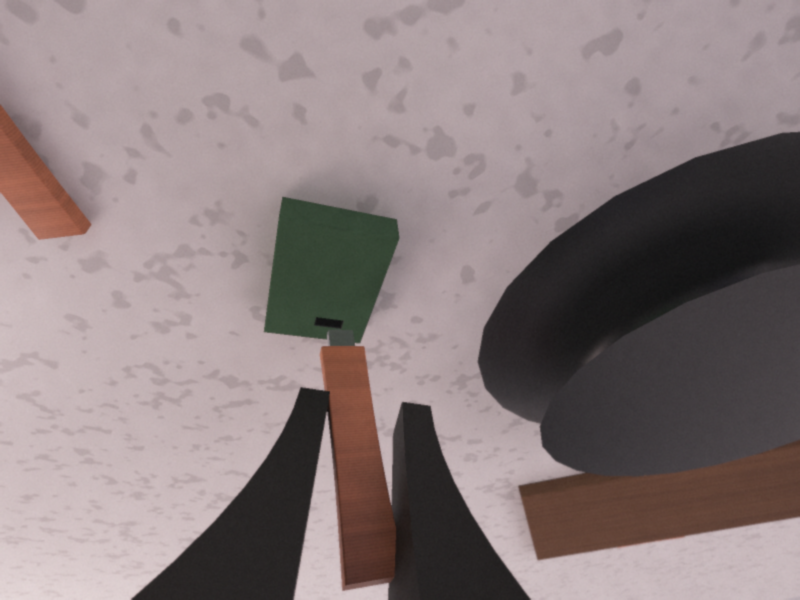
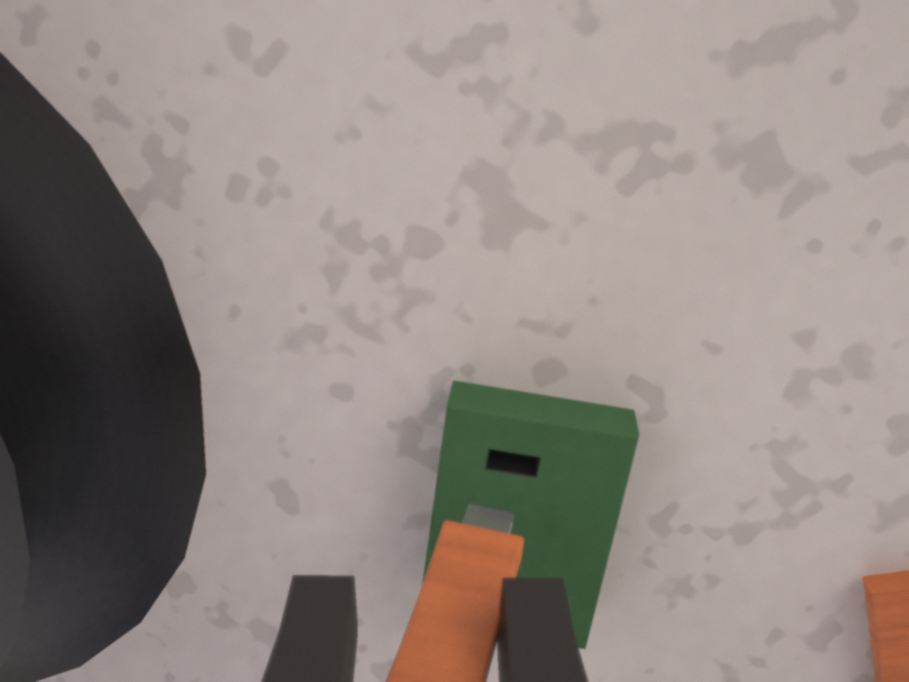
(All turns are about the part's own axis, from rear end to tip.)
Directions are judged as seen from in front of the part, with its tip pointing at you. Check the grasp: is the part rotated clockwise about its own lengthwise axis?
No
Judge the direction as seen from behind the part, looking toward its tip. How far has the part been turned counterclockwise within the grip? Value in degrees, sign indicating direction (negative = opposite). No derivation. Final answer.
-3
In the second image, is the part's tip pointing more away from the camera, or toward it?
Away
